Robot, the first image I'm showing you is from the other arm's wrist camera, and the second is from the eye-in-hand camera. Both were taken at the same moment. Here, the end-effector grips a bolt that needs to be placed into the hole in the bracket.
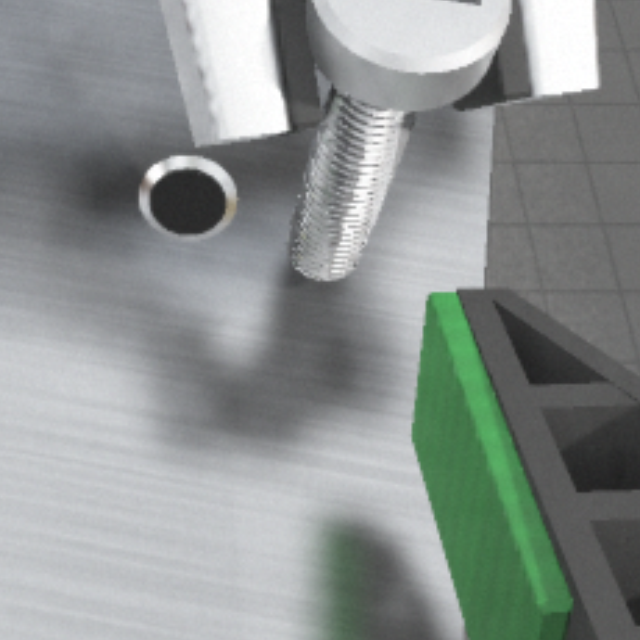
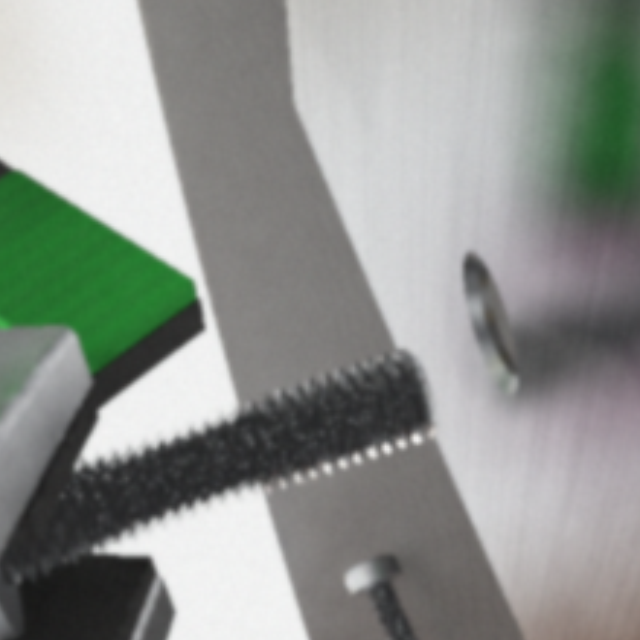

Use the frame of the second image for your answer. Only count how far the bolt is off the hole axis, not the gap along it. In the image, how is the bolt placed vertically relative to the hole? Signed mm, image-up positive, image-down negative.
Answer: -3.5 mm
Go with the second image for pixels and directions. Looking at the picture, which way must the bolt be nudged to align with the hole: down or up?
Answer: Up
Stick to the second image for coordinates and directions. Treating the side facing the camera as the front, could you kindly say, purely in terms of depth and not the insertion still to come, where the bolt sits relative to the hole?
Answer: Behind it
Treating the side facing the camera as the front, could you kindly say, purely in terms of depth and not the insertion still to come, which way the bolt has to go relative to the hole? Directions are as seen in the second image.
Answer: Toward the front
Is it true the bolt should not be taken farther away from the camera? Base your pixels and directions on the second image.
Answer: Yes
